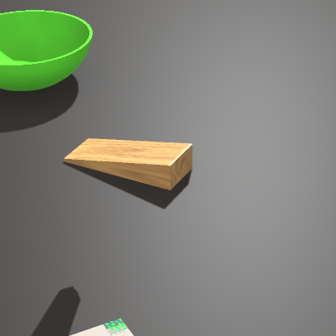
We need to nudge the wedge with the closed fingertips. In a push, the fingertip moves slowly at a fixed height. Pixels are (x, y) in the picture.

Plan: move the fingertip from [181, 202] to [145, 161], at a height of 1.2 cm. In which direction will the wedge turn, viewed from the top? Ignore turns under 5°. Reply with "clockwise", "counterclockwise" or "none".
counterclockwise
